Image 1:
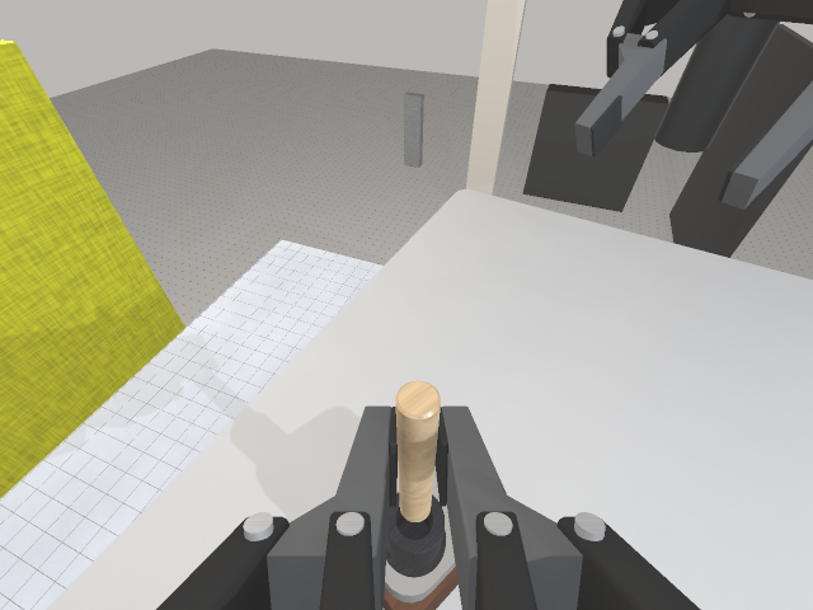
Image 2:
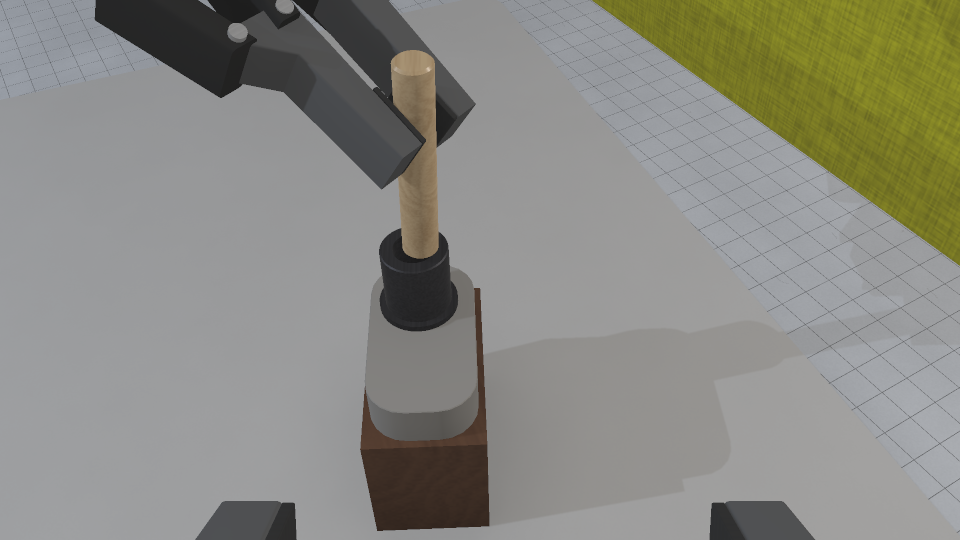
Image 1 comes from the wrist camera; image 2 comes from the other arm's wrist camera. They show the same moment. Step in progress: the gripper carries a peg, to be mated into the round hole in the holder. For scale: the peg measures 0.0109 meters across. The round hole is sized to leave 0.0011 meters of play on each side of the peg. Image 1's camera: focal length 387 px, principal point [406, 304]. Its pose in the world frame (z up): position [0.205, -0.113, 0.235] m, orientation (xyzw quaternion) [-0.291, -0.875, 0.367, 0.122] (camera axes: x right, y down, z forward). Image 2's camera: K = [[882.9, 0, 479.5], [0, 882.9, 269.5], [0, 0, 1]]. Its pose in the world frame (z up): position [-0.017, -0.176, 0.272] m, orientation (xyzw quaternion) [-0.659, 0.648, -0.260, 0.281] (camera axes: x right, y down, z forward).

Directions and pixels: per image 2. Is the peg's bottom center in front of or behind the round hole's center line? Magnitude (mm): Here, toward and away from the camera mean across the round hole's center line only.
in front, 2 mm
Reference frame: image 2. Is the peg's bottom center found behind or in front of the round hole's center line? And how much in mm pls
in front, 2 mm
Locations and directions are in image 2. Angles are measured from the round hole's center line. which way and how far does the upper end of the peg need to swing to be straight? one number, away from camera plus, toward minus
+2°
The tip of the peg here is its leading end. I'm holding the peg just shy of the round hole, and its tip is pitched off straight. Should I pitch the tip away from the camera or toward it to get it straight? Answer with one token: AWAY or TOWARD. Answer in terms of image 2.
TOWARD
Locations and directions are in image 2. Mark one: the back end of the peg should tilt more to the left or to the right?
left
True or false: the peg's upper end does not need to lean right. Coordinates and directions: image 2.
true
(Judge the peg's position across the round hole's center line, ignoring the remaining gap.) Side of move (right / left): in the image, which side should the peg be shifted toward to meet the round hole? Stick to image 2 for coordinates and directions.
Left
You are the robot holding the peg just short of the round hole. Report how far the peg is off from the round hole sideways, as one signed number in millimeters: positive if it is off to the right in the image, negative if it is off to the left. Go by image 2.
+2 mm
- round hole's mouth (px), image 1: [414, 518]
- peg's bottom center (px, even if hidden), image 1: [415, 506]
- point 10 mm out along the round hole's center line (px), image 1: [415, 508]
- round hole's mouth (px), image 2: [413, 248]
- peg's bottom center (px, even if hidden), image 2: [420, 247]
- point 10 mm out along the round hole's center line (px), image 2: [411, 223]
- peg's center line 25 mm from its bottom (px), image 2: [417, 184]
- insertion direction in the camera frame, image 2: [0.02, 0.71, 0.71]
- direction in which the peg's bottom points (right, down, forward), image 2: [-0.02, 0.69, 0.73]
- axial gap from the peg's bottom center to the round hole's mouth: 2 mm
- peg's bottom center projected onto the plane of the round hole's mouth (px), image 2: [421, 252]
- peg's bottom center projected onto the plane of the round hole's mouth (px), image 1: [415, 508]
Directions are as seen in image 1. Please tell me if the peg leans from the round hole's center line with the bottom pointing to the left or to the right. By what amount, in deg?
0°
